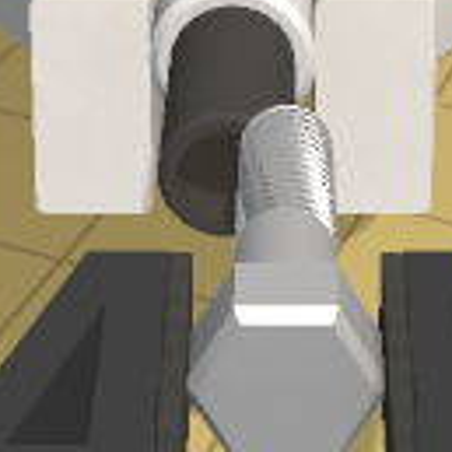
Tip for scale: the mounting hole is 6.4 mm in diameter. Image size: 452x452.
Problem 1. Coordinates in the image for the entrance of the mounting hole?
[226, 177]
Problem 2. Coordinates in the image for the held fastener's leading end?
[286, 145]
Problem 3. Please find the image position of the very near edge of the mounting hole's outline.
[227, 131]
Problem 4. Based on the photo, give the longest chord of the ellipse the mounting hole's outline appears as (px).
100 px
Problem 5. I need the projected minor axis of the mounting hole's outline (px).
90 px
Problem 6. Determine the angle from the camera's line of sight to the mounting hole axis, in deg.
29 deg
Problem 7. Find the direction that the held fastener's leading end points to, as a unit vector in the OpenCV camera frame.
[0.00, -0.26, 0.96]
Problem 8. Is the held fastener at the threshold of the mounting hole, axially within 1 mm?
Yes
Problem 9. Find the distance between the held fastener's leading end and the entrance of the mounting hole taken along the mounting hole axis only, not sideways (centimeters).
0.02 cm
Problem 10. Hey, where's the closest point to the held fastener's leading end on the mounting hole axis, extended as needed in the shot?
[226, 178]
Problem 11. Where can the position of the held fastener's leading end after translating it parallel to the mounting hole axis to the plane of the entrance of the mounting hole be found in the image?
[286, 144]
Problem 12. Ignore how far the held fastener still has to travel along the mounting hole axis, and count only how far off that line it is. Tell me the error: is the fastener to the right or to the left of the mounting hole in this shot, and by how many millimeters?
To the right, 3.7 millimeters
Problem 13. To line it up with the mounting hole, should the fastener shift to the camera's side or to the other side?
the other side
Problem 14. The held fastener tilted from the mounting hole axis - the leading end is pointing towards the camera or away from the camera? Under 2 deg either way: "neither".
neither
